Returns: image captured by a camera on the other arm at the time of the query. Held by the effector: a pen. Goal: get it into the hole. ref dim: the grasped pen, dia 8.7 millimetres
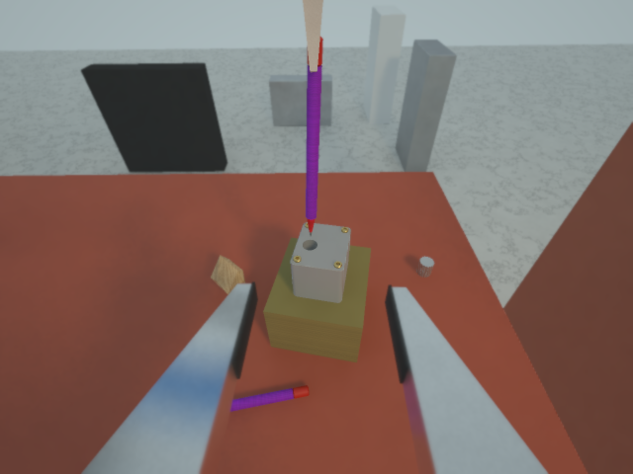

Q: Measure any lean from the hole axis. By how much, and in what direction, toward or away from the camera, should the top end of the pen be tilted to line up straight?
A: 3° toward the camera
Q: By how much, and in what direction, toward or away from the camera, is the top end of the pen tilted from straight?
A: 3° away from the camera
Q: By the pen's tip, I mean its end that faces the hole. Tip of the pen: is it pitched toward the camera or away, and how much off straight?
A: Toward, 3°
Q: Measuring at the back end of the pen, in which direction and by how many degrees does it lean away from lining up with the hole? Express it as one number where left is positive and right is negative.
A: -2°
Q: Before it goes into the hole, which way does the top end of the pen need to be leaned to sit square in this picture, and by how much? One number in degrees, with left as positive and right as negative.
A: 2°
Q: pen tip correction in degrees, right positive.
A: 2
